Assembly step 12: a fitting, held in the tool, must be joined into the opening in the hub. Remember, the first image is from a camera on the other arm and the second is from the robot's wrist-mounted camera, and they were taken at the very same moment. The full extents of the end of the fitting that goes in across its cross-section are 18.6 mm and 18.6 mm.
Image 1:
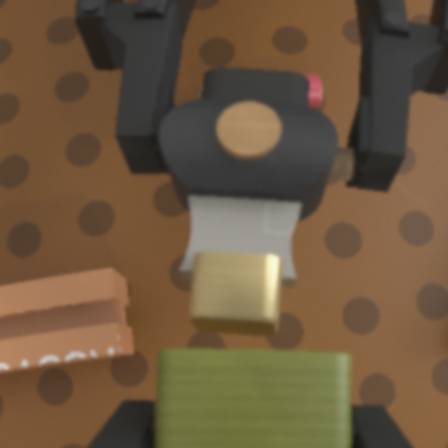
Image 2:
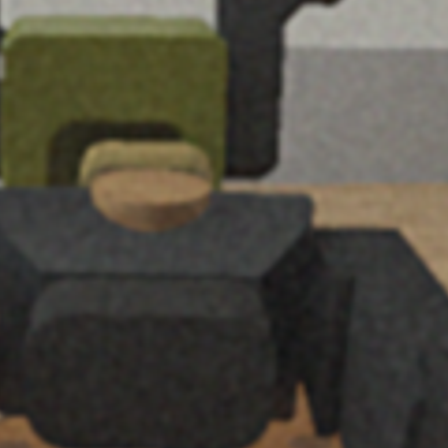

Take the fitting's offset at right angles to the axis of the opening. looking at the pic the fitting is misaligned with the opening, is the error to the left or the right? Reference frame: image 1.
to the left
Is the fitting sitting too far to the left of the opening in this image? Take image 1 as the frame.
Yes
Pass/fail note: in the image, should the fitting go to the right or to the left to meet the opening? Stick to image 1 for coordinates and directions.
To the right
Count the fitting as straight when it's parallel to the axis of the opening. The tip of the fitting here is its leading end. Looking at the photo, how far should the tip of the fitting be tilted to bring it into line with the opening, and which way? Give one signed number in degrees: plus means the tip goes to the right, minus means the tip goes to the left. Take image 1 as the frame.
3°
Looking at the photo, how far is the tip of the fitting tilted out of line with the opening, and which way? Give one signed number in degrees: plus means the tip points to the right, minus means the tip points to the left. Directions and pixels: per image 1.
-3°
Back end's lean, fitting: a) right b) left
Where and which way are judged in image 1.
a
